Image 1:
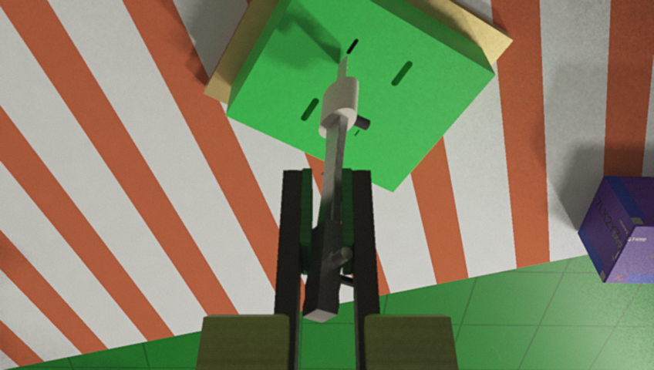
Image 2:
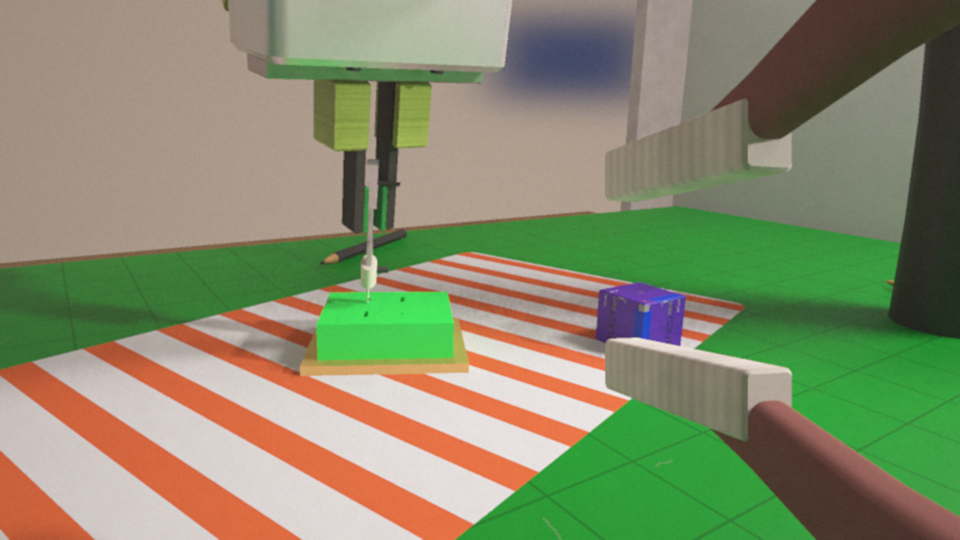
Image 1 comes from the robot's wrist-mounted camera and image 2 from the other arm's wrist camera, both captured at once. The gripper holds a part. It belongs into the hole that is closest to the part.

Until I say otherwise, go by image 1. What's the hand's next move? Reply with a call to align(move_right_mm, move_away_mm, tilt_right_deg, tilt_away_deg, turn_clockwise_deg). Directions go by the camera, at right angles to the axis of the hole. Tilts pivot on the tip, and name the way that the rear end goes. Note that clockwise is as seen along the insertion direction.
align(2.7, -3.1, 8, -17, 0)
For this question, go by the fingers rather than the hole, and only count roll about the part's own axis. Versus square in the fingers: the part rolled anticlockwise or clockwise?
Clockwise
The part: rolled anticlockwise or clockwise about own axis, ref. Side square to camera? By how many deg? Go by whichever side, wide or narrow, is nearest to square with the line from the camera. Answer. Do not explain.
28 degrees clockwise
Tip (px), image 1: (343, 60)
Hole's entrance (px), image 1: (352, 46)
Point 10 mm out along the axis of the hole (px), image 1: (355, 66)
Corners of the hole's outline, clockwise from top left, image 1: (355, 37), (359, 40), (349, 55), (345, 53)
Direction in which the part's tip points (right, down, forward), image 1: [0.08, -0.84, 0.54]
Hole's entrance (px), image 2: (368, 299)
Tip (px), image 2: (367, 300)
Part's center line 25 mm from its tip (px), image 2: (369, 252)
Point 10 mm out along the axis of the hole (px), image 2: (368, 278)
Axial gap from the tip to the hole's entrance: 1 mm
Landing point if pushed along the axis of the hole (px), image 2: (367, 302)
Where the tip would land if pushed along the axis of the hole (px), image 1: (342, 59)
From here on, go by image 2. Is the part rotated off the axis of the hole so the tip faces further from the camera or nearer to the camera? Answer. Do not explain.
Further
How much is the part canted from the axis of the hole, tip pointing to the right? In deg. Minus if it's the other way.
-2
